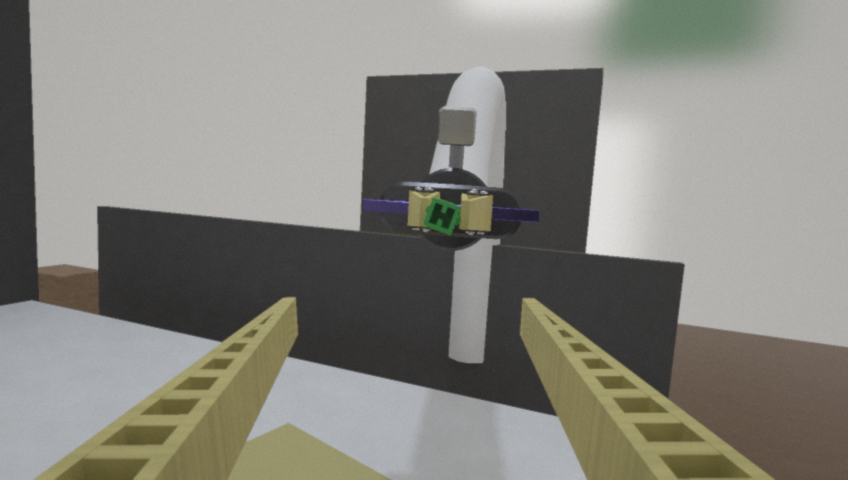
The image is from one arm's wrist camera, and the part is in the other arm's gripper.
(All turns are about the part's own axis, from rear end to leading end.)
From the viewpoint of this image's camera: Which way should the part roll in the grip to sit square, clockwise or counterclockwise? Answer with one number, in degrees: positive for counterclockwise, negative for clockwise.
16
